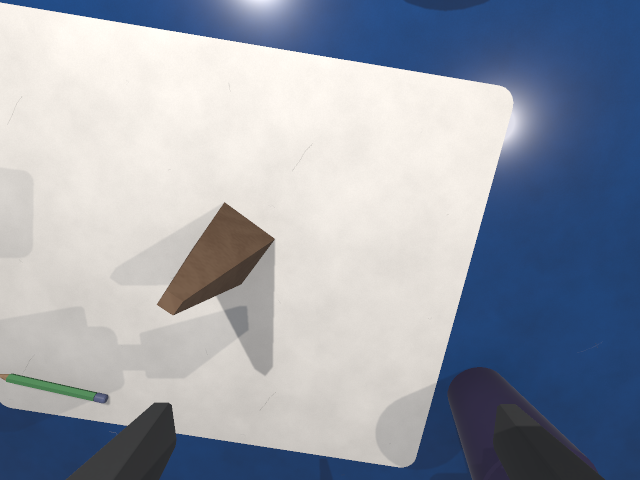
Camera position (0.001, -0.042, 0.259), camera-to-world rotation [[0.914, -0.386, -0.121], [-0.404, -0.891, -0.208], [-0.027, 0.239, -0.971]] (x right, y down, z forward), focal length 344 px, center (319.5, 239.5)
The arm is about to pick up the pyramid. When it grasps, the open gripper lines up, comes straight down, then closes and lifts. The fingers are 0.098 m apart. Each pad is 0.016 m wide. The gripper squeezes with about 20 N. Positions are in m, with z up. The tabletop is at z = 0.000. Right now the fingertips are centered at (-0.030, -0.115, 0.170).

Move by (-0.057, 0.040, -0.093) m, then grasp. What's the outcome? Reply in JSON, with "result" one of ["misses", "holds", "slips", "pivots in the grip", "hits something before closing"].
{"result": "holds"}

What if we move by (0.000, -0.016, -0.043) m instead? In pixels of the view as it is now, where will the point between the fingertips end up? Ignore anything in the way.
(345, 376)

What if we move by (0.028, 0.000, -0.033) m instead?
(399, 336)

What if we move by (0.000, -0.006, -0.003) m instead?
(339, 429)

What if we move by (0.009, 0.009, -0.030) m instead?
(344, 337)
